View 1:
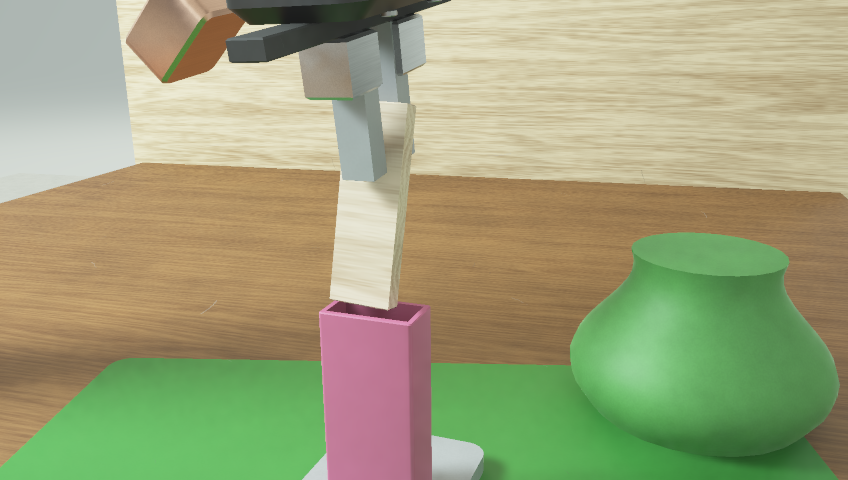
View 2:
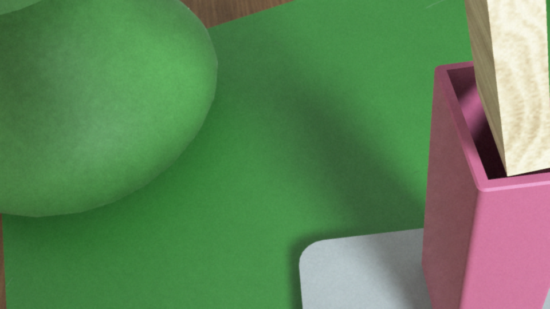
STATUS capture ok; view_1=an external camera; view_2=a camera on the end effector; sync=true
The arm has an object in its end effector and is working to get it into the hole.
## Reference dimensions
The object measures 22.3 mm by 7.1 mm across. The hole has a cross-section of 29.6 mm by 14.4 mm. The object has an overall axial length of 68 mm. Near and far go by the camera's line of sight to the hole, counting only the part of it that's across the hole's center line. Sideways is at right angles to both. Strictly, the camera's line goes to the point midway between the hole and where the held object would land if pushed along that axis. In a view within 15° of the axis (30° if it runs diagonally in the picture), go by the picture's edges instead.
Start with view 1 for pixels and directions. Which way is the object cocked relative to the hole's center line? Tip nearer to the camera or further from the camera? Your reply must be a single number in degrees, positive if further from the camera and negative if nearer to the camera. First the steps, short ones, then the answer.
If it were straight, the object would be seen about 69° from end-on
It's seen about 78° from end-on
Its top leans 78 - 69 = 9° further from the camera, so its tip points nearer to the camera
Final answer: -9

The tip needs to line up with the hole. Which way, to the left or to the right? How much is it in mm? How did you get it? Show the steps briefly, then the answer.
Tip at [363, 303], hole at [375, 308]
Gap along the axis ≈ 1.1 mm
Pushed straight in, it lands at [363, 306]
Its miss has a component of 11.8 px to the left
Scale that way ≈ 2.95 px/mm
Offset = 11.8 / 2.95 = 4.0 mm
Final answer: right, 4.0 mm

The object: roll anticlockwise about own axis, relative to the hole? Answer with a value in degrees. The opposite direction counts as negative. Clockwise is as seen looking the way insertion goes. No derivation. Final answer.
-3

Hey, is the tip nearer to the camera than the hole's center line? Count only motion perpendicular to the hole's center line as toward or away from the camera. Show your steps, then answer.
View 1: tip at [363, 303], hole at [375, 308]
View 2: tip at [512, 127], hole at [504, 114]
Let g be the gap along the axis, d the offset away from view 1's camera, and s the offset to the right in view 1
s ≈ -4.0 mm
In view 1 it looks 1.8 mm out along the axis: 0.93 g + 0.36 d = 1.8
In view 2 it looks -2.1 mm out along the axis: 0.73 g - 0.52 d + 0.45 s = -2.1
Solving: g = 1.1 mm, d = 2.1 mm
Final answer: no

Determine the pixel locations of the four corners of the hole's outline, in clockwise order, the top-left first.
[326, 310], [345, 296], [423, 306], [407, 321]

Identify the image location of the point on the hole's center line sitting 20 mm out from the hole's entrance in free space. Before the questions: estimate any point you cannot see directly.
[373, 252]

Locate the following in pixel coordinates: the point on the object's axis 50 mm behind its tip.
[376, 156]

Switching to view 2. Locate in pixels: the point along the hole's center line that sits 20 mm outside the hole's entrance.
[521, 25]

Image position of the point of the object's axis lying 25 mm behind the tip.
[500, 12]

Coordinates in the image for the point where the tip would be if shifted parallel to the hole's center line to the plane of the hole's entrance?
[511, 132]
